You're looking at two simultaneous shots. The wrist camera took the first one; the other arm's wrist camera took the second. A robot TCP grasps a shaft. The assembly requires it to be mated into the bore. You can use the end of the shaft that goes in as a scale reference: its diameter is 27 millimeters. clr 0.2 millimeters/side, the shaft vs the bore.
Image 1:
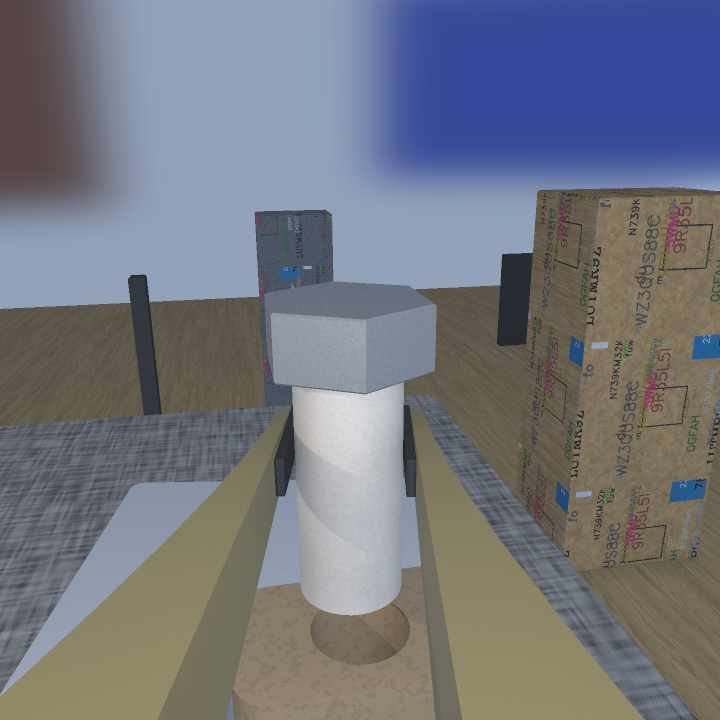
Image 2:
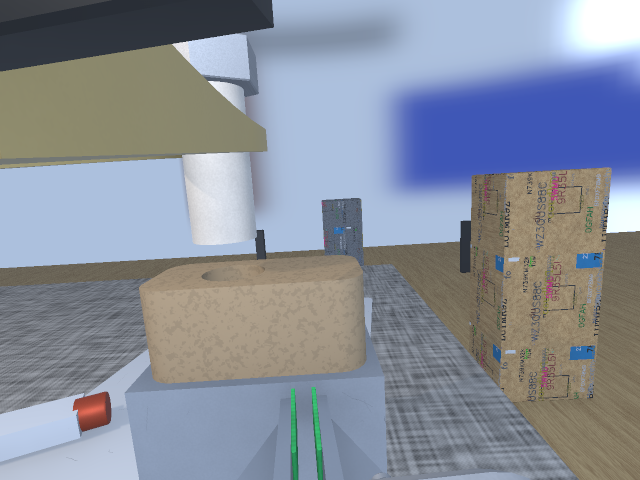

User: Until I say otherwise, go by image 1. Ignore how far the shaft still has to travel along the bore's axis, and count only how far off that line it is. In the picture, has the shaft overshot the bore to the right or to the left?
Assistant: It has overshot to the left.
